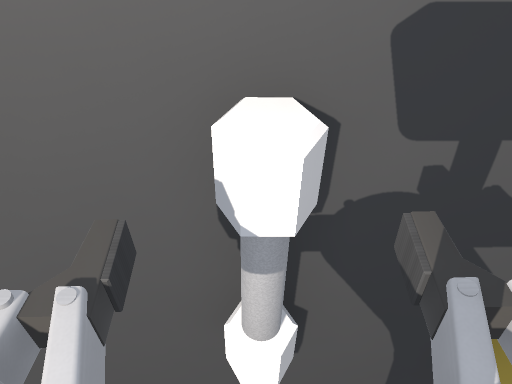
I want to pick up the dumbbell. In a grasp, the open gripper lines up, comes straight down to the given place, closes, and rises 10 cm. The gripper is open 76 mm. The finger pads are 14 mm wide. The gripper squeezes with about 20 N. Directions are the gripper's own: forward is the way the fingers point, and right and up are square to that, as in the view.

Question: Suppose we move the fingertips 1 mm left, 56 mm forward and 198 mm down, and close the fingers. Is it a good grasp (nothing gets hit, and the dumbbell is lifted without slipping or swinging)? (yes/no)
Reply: no

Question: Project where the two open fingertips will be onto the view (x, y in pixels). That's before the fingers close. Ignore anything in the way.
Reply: [211, 365] and [322, 363]

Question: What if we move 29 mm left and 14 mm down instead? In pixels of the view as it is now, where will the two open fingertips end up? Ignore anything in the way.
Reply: [47, 269] and [292, 263]

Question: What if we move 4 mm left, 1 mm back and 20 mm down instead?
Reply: [132, 279] and [374, 274]

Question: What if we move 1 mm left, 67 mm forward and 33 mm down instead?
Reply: [175, 171] and [345, 166]

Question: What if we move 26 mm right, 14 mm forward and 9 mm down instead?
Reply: [225, 219] and [462, 213]

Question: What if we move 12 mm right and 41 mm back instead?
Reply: [147, 378] and [498, 371]

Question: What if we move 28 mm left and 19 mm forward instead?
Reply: [55, 193] and [294, 187]

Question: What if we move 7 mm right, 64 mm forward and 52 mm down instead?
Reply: [197, 205] and [358, 201]

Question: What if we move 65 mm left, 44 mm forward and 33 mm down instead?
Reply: [14, 212] and [198, 207]
